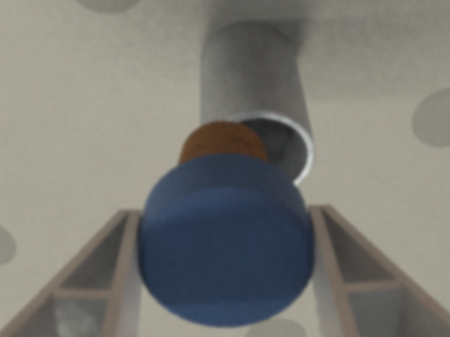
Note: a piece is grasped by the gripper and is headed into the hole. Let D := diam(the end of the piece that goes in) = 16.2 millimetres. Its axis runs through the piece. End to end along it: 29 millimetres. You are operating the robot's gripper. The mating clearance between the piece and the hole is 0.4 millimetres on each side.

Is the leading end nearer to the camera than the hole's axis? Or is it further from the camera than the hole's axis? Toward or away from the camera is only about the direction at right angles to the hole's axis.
nearer
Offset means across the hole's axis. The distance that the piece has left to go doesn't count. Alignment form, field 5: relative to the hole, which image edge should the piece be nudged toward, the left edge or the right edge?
Right edge
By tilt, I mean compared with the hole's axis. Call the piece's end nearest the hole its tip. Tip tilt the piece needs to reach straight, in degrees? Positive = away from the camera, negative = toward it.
-10°
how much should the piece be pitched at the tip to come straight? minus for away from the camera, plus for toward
+10°
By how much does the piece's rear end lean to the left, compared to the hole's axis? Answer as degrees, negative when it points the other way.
0
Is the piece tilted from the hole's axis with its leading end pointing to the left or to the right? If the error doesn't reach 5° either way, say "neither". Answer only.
neither
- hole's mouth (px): (258, 158)
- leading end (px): (223, 158)
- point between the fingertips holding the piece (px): (225, 231)
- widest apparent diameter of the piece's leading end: 85 px
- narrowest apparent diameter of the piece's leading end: 73 px
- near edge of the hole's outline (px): (255, 118)
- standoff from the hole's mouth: 8 mm
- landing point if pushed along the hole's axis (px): (221, 128)
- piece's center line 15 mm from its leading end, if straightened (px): (226, 222)
